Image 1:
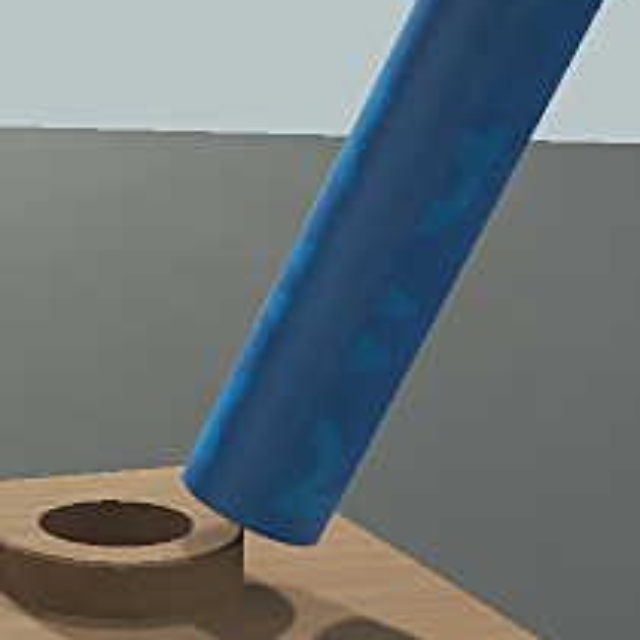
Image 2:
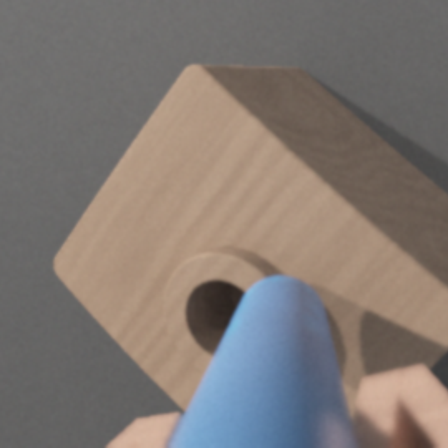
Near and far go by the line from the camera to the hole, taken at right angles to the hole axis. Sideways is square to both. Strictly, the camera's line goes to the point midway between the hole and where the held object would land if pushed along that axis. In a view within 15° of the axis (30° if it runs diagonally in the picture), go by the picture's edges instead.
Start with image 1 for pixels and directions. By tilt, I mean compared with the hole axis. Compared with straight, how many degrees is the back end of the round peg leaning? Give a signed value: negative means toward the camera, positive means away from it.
-3°

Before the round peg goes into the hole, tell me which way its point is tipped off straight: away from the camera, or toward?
Away

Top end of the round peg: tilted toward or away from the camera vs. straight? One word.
toward

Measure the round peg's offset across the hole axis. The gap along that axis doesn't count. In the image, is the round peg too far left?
No

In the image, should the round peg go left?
Yes

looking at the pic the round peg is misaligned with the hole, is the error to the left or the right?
to the right

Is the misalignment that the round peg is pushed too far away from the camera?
No

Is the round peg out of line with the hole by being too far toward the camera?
Yes

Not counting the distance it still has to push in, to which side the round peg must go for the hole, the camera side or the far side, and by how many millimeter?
To the far side, 2.9 mm.

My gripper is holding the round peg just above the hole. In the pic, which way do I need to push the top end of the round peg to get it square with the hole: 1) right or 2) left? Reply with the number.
2
